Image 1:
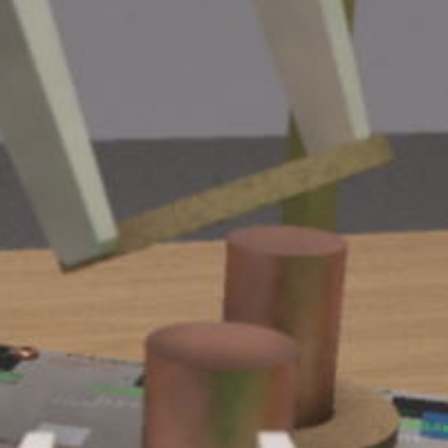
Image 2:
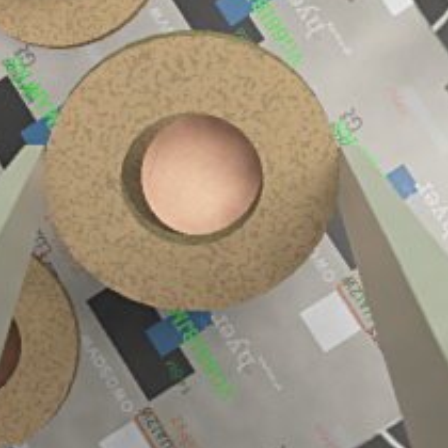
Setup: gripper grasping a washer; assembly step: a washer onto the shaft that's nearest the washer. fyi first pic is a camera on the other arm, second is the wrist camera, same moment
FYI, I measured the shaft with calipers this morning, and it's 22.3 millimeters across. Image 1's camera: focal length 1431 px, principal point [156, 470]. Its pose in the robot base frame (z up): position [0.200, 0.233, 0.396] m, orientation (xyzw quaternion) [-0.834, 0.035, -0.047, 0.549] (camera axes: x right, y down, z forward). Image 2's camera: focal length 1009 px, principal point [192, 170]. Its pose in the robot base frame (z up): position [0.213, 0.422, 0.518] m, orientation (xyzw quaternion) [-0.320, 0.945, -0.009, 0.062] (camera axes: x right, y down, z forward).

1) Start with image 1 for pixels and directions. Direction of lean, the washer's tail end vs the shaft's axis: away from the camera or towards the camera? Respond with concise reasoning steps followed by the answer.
If it were straight, the washer would be seen about 77° from end-on
It's seen about 90° from end-on
Its tail end leans 90 - 77 = 13° away from the camera, so its leading end points towards the camera
Answer: away
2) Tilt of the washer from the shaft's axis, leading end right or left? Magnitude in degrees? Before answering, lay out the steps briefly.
Leading end at [226, 218]
10 mm back along its center line: [203, 148]
If it were straight, that would be at [230, 146]
The difference has a component of 27.1 px left
At about 7.33 px/mm, that's 27.1 / 7.33 = 3.7 mm
Its tail end leans asin(3.7 / 10) = 22° that way, so its leading end points right
Answer: right, 22 degrees
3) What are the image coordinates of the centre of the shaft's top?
[222, 344]
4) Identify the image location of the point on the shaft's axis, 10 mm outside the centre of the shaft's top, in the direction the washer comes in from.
[226, 276]
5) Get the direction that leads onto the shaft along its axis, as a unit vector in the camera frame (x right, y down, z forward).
[-0.04, 0.92, 0.39]
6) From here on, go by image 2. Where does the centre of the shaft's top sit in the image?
[201, 175]
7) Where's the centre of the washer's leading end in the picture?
[191, 171]
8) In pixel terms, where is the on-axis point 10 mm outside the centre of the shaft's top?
[195, 172]
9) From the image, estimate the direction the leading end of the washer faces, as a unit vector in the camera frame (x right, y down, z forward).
[0.00, -0.36, 0.93]
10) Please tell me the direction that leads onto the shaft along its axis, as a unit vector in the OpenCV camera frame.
[0.11, 0.06, 0.99]
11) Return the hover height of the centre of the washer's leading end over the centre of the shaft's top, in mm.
18.2 mm
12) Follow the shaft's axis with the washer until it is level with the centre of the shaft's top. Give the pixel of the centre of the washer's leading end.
[203, 176]
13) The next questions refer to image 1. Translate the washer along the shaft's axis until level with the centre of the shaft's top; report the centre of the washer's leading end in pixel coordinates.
[219, 344]
